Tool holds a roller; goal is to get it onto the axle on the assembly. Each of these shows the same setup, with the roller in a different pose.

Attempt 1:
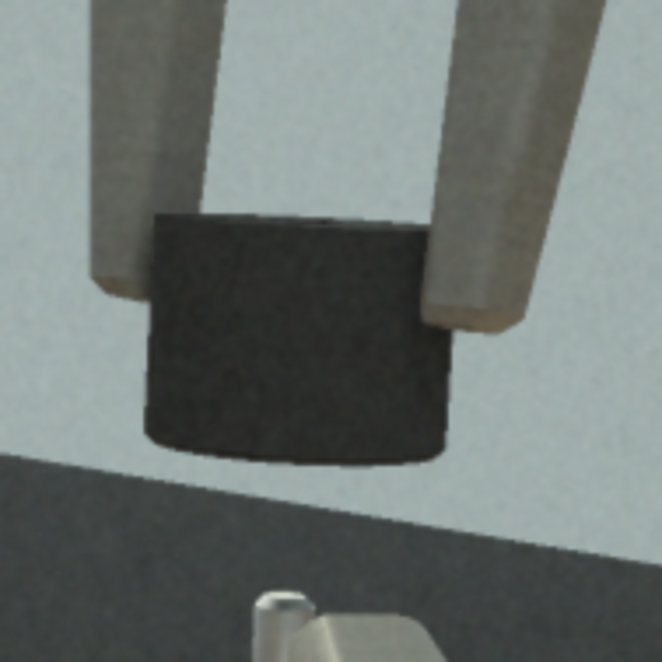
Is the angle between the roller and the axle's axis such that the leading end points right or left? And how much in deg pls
0°
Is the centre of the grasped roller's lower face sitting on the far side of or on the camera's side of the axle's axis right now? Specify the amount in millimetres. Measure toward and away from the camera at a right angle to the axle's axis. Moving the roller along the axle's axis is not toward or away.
0.0 mm
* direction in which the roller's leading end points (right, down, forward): [-0.04, 0.99, 0.11]

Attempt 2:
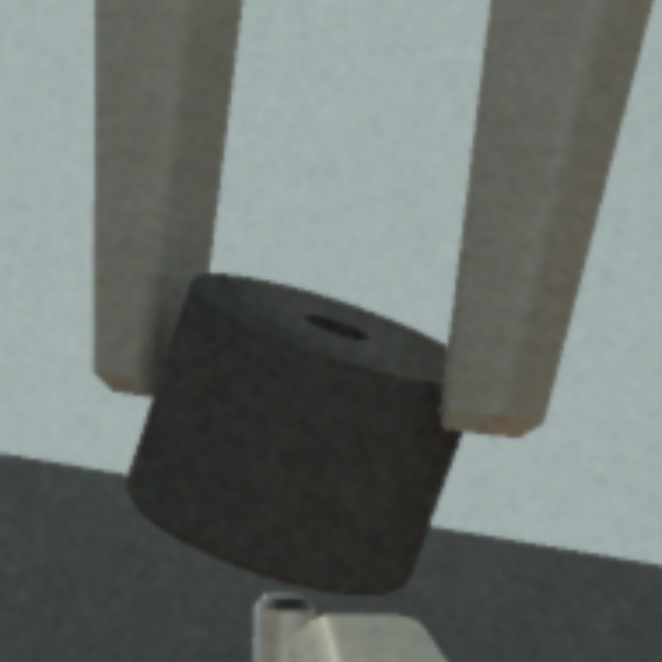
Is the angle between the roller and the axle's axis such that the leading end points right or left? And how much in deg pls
15° left
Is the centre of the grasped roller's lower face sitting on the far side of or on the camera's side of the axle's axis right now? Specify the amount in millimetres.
1.1 mm to the far side
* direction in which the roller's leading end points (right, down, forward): [-0.29, 0.92, 0.24]

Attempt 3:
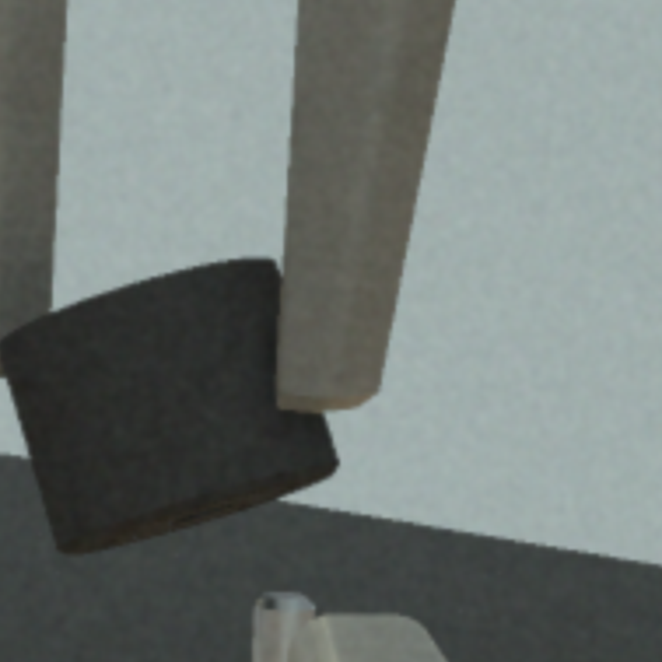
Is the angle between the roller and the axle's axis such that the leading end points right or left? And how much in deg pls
20° right
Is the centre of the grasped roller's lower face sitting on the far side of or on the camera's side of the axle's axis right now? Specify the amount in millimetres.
3.9 mm to the far side
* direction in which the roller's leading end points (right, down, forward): [0.28, 0.95, -0.13]

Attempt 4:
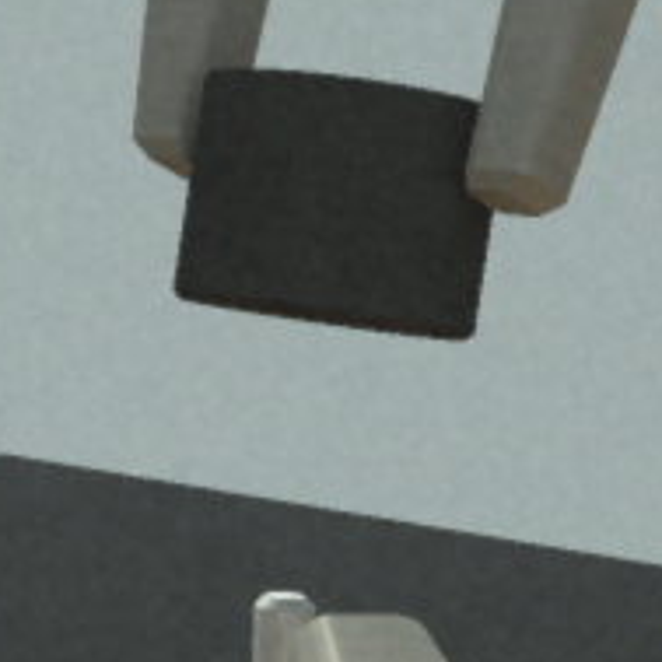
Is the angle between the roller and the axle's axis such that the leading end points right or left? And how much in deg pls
5° left
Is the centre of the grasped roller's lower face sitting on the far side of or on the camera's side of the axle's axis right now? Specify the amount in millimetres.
0.2 mm to the camera's side
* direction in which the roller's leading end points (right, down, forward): [-0.15, 0.99, 0.02]

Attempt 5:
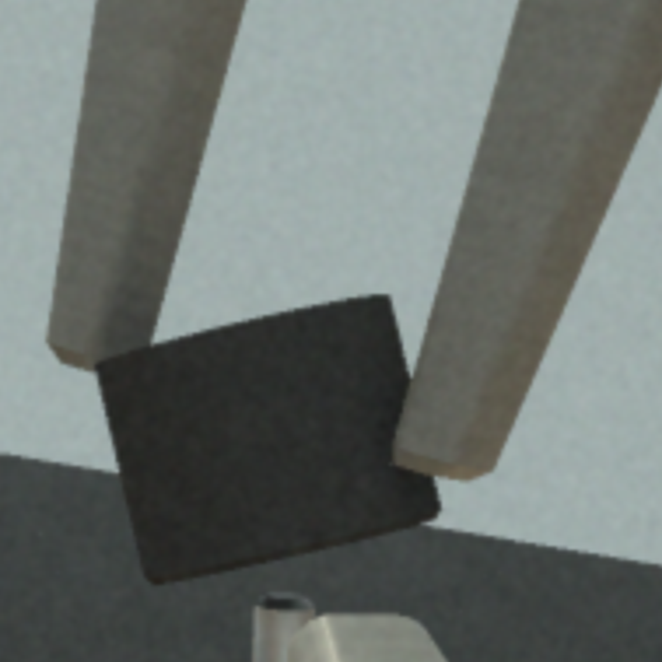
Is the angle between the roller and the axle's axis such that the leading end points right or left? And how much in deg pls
17° right
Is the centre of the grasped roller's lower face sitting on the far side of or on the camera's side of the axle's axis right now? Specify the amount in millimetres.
3.7 mm to the camera's side
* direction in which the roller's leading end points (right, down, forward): [0.23, 0.97, -0.05]

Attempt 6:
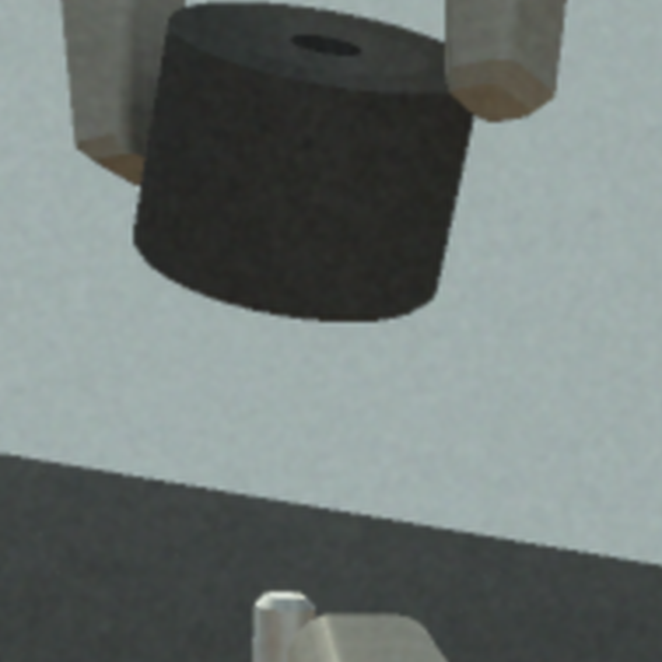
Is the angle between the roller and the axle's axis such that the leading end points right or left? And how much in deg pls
7° left
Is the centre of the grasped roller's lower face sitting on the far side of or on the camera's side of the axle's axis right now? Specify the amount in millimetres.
4.0 mm to the camera's side
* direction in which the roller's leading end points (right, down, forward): [-0.14, 0.92, 0.37]

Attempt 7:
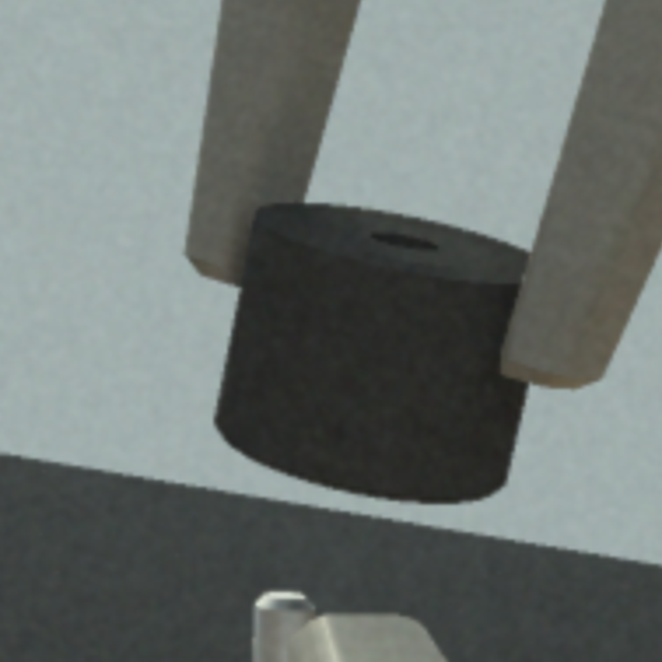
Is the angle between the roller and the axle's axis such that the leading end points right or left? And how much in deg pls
8° left
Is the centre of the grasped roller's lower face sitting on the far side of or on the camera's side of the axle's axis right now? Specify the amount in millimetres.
4.6 mm to the far side
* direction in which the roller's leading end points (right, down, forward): [-0.17, 0.95, 0.26]

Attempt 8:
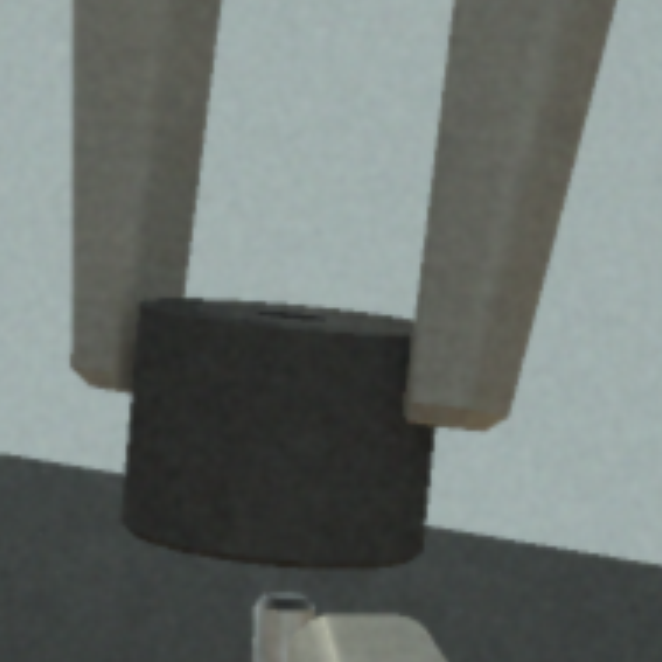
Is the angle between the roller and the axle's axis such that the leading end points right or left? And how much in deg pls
2° left
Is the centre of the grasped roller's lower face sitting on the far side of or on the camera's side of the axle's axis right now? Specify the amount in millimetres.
2.2 mm to the camera's side
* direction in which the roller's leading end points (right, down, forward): [-0.08, 0.99, 0.12]
